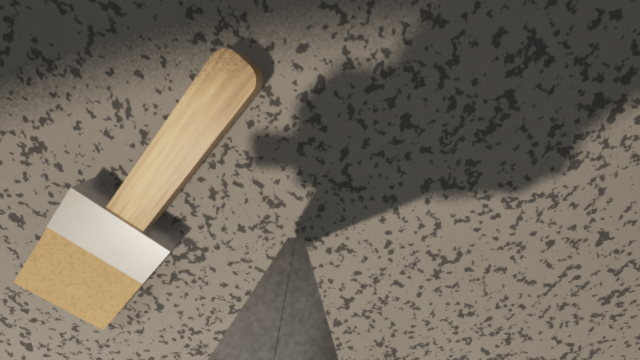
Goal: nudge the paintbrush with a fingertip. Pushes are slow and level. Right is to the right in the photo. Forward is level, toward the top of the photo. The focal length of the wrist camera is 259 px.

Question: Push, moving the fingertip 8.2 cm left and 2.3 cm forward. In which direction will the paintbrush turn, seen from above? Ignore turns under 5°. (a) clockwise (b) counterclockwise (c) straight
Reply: b

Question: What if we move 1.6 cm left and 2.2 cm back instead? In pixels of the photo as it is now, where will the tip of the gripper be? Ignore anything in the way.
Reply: [267, 280]

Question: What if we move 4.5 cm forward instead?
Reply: [292, 156]

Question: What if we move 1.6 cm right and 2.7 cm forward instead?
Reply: [329, 193]

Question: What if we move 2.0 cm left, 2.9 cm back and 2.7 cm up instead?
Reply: [247, 337]

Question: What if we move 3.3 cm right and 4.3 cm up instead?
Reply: [382, 321]
